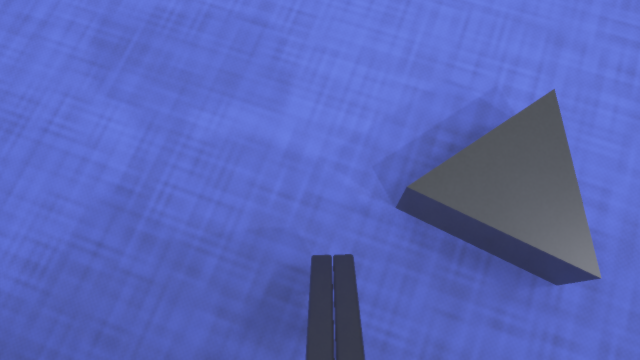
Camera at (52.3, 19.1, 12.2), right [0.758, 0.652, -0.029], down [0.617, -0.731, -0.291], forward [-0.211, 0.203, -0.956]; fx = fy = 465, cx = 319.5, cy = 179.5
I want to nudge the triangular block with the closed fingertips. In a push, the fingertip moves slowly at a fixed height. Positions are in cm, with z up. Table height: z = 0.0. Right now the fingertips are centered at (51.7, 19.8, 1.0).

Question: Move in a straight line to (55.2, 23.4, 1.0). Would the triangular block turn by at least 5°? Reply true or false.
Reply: true
